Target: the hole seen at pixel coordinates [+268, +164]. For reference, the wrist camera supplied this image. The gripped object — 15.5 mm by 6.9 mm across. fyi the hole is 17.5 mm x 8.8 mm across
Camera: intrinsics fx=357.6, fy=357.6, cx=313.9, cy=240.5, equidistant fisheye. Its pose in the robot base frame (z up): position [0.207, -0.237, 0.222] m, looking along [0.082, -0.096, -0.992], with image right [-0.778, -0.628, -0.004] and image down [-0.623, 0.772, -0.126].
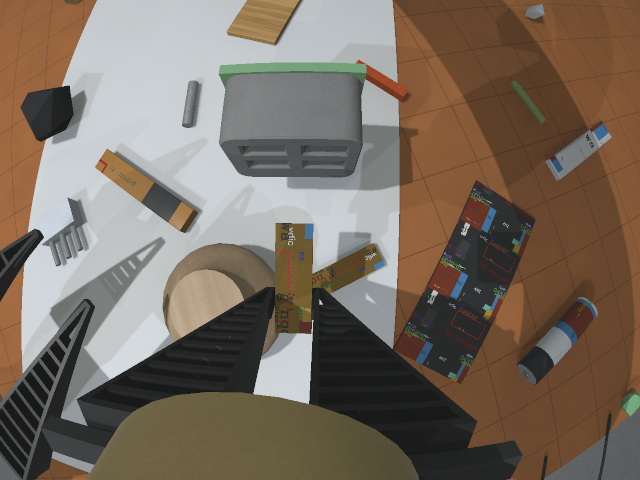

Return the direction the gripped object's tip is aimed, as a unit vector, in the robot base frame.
[0.60, -0.78, 0.18]

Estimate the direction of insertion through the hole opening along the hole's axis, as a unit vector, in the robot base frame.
[0.61, -0.79, 0.00]

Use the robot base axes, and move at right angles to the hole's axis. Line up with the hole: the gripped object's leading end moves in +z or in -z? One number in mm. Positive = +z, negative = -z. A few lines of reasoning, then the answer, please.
Move right ≈ -12.7 mm, along [-0.78, -0.61, -0.11]
Move away from the camera ≈ 9.7 mm, along [0.08, 0.06, -0.99]
z: -12.7 × -0.11 + 9.7 × -0.99 = -8.2 mm
Answer: -8.2

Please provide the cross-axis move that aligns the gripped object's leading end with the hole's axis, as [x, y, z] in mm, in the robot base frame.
[10.8, 8.4, -8.3]

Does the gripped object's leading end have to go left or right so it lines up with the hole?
left

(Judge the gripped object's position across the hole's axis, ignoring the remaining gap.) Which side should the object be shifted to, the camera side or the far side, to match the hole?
The far side, 9.7 mm.

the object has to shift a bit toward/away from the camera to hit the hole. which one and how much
away, 9.7 mm

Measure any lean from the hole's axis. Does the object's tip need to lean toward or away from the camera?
It needs to lean away from the camera.

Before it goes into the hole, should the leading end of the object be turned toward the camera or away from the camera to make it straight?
away
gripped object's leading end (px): (294, 223)
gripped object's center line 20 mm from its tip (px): (294, 270)
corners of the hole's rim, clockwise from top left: (248, 161), (286, 161), (287, 167), (251, 167)
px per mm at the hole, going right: 2.1
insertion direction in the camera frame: [0.02, -0.99, 0.13]
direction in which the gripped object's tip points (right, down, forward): [0.02, -1.00, -0.05]
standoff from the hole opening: 29.2 mm
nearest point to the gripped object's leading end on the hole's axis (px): (265, 226)
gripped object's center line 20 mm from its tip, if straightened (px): (293, 270)
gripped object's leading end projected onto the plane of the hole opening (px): (296, 158)
